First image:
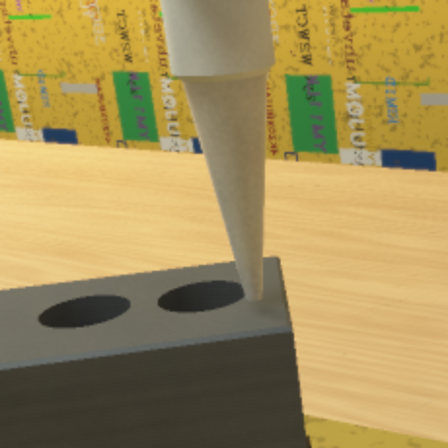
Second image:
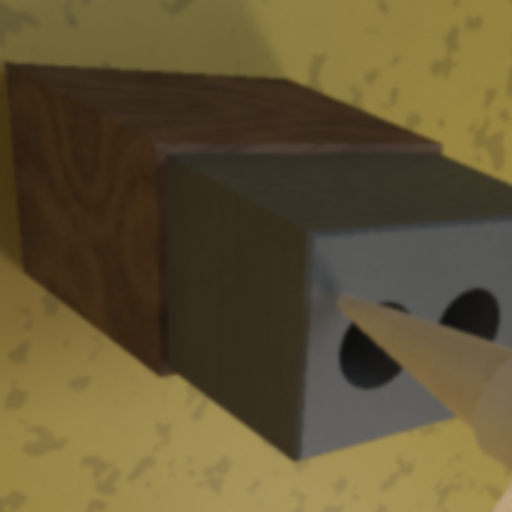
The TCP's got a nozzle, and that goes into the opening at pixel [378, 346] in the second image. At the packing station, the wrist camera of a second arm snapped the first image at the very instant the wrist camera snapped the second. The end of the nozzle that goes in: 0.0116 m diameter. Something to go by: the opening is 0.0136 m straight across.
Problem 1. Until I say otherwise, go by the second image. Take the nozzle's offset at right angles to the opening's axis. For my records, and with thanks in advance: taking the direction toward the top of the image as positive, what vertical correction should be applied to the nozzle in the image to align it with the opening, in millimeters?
-2.9 mm
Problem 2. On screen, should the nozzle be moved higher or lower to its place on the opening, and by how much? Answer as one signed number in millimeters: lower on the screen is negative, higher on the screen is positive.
-2.9 mm
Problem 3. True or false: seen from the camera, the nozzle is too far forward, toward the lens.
True
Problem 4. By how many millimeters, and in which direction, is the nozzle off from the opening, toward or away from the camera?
11.1 mm toward the camera
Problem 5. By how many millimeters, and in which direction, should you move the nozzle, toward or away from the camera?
11.1 mm away from the camera
